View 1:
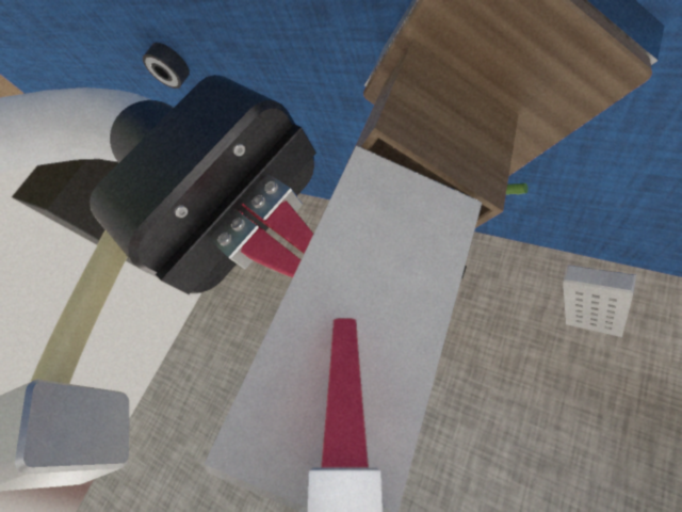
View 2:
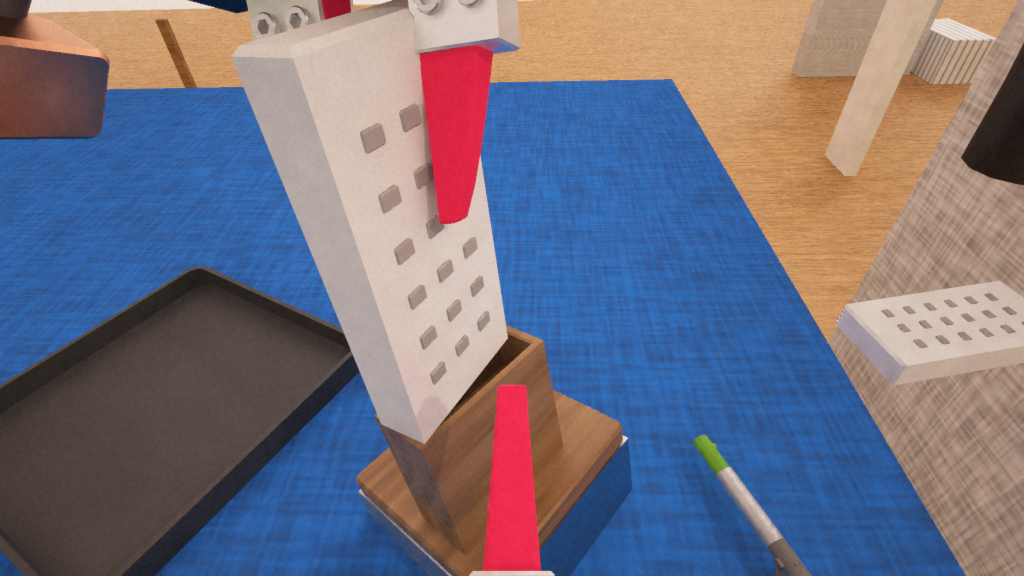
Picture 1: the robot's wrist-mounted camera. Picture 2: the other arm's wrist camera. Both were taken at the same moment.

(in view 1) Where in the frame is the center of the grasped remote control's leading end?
(412, 183)

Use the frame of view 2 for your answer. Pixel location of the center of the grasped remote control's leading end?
(450, 381)

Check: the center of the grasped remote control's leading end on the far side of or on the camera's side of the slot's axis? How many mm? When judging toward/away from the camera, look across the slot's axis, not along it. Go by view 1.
Camera's side, 2.3 mm

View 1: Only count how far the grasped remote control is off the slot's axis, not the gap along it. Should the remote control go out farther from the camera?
Yes

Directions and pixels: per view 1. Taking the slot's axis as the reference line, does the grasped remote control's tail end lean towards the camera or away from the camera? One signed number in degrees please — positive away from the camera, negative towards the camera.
5.1

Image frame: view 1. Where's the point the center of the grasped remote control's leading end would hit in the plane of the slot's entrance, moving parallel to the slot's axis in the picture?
(413, 181)

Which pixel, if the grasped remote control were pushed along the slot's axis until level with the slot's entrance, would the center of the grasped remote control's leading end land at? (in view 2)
(451, 383)

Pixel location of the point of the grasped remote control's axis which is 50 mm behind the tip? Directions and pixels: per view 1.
(359, 323)

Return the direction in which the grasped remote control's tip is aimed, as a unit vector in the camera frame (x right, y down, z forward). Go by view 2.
[0.11, 0.79, 0.60]

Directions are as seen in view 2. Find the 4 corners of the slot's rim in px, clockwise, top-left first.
(387, 413), (494, 326), (530, 342), (423, 438)

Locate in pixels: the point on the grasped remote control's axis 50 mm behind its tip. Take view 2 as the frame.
(411, 232)

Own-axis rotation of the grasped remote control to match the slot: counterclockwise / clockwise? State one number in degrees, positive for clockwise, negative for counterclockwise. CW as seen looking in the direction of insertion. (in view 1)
11.8

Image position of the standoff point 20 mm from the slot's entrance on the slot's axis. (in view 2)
(445, 322)

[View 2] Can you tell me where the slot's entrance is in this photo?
(462, 376)

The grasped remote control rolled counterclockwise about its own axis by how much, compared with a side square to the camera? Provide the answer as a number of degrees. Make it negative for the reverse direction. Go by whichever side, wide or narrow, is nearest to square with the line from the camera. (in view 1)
-8.0

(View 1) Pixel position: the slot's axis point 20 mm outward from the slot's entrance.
(407, 236)

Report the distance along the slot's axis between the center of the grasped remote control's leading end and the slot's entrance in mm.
1.1 mm

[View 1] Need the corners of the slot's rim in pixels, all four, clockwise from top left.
(378, 138), (490, 211), (458, 230), (355, 167)

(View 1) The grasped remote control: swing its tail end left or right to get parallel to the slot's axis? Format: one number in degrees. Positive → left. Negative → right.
-2.0

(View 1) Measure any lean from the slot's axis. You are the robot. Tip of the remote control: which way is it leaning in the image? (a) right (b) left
a

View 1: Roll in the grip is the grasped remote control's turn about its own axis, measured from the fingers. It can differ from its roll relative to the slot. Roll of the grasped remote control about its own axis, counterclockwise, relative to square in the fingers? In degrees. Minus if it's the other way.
-13.5

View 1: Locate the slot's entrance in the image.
(421, 189)

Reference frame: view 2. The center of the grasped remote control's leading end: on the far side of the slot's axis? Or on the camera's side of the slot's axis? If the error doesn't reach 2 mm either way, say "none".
none

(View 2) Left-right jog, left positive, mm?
-3.9 mm

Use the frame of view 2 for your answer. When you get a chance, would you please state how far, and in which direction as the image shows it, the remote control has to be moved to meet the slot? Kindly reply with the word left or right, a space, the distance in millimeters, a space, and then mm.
right 3.9 mm

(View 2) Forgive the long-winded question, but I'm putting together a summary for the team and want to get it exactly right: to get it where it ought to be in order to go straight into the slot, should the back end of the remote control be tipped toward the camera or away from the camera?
Away

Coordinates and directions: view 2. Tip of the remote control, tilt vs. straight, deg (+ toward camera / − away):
-4.7°
